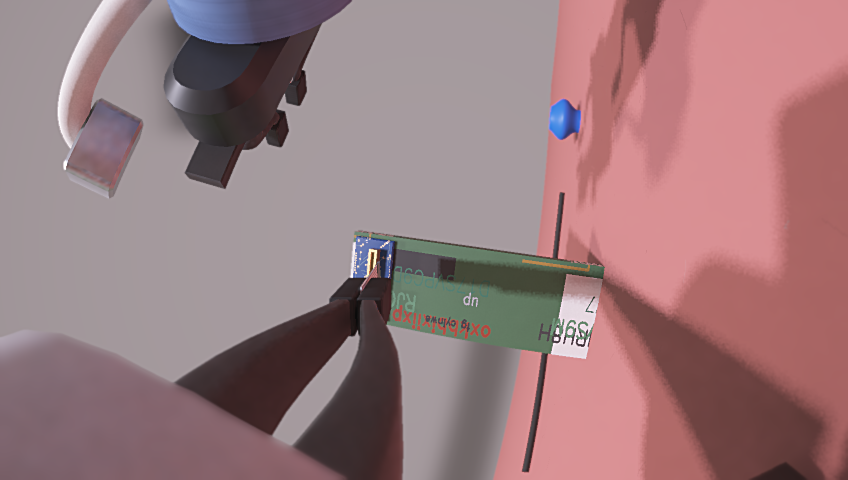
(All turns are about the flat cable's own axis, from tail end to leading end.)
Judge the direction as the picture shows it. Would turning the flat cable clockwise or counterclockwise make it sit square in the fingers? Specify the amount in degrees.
0°
